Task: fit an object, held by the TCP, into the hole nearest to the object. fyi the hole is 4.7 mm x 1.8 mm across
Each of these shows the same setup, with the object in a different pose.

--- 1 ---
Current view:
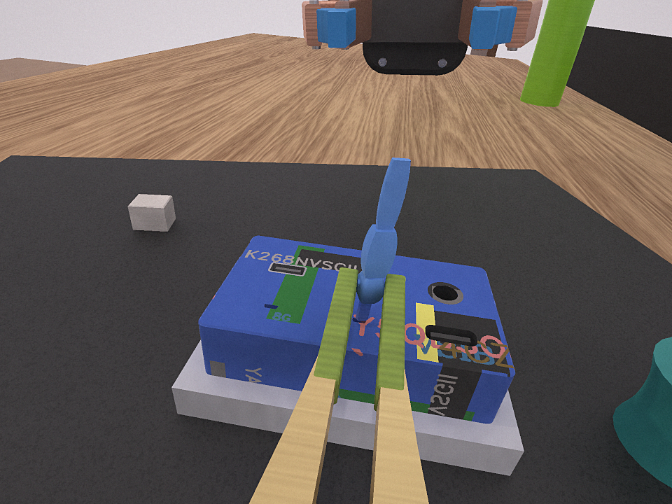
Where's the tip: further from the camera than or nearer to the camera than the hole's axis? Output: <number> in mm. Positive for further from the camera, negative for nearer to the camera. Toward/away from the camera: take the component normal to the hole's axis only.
-1
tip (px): x=361, y=319
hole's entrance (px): x=359, y=320
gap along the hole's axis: 2 mm

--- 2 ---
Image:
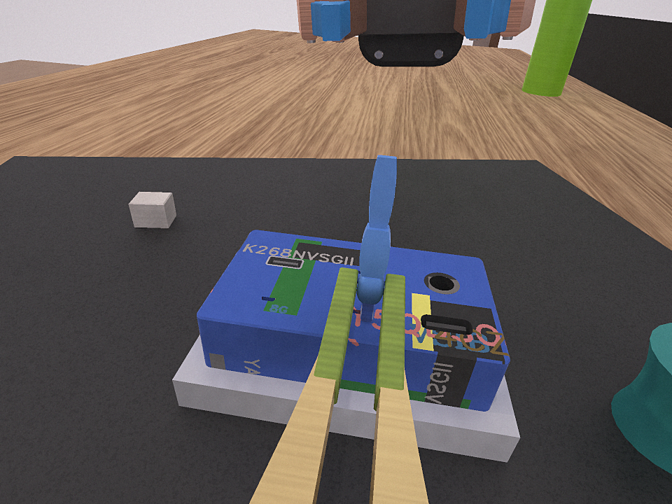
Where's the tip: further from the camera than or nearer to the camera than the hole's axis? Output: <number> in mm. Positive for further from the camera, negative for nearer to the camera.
-4
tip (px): x=366, y=320
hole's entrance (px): x=355, y=311
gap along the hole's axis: 0 mm

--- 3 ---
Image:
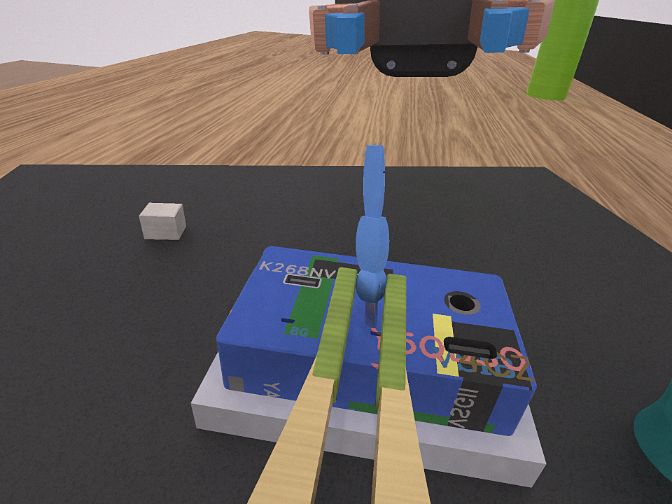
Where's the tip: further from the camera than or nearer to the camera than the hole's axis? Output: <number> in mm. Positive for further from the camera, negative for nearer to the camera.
-3
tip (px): x=370, y=326
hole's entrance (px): x=376, y=333
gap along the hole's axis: 6 mm

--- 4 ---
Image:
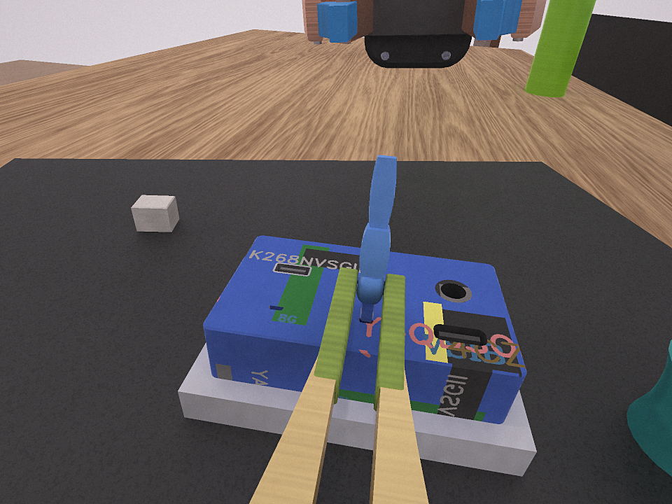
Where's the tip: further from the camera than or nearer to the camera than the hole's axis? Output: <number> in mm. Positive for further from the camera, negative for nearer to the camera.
0
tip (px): x=366, y=320
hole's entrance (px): x=366, y=321
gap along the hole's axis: 0 mm

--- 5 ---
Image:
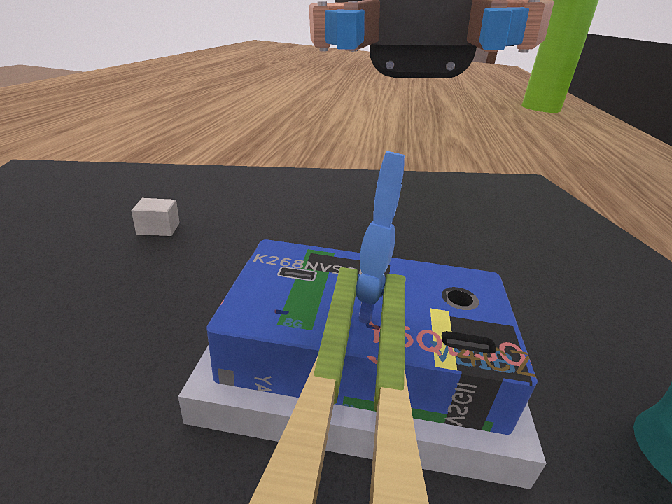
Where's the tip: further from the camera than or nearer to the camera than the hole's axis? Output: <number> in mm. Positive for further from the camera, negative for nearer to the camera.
1
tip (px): x=364, y=321
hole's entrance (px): x=373, y=326
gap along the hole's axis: 0 mm

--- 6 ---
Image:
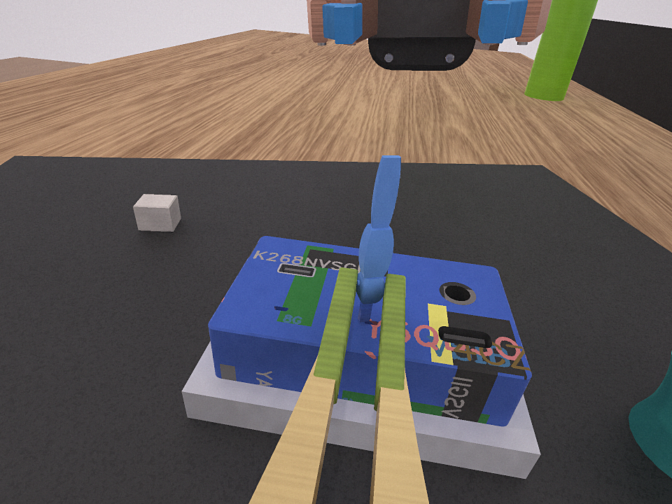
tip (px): x=364, y=320
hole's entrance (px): x=371, y=322
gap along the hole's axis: 0 mm

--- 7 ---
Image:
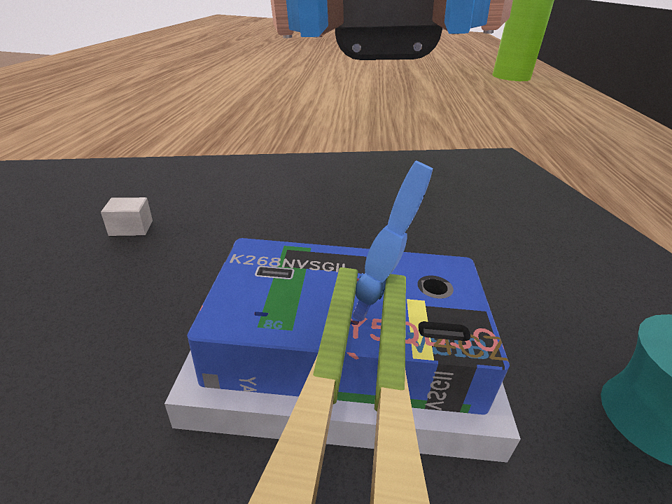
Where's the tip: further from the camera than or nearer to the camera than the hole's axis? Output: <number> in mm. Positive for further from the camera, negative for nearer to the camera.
0
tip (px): x=357, y=318
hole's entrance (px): x=351, y=322
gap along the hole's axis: 2 mm

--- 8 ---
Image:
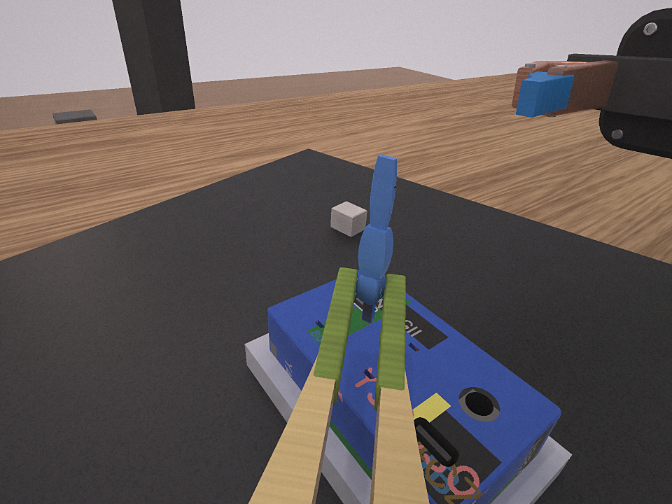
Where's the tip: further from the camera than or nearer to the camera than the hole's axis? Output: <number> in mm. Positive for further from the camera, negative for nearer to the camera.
2
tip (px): x=366, y=320
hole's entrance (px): x=368, y=374
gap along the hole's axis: 22 mm
